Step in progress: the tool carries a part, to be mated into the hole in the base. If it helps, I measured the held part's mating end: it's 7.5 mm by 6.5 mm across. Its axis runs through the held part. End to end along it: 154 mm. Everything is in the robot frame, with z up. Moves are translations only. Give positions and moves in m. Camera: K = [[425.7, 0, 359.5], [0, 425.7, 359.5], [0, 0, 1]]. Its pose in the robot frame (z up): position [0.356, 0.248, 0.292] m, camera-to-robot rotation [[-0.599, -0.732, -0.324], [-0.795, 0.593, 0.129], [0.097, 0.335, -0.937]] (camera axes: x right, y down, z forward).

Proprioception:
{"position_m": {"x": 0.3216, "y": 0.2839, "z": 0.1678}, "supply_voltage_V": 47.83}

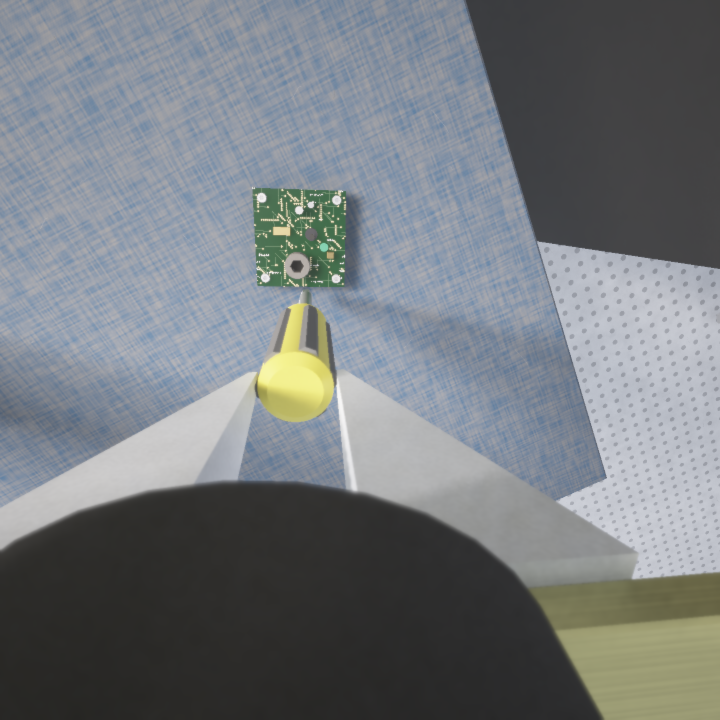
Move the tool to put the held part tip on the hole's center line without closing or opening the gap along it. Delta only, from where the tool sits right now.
{"x": 0.0166, "y": -0.0063, "z": 0.0000}
